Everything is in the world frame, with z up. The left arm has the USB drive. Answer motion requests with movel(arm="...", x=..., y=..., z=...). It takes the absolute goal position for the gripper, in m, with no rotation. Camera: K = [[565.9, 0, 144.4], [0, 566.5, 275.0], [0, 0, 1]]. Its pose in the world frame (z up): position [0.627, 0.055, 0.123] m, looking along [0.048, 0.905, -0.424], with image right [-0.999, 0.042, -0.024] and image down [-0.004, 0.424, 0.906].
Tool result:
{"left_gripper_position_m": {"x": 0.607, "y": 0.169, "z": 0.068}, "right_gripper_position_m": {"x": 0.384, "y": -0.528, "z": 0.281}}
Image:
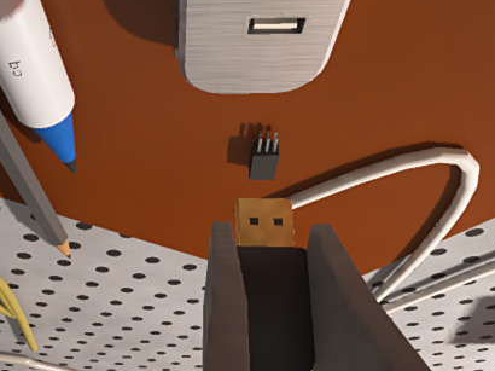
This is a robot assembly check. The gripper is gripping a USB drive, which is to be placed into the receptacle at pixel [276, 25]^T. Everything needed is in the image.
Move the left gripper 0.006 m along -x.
movel(arm="left", x=0.601, y=0.169, z=0.068)
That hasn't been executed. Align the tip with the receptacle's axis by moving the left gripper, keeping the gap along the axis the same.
movel(arm="left", x=0.604, y=0.157, z=0.069)
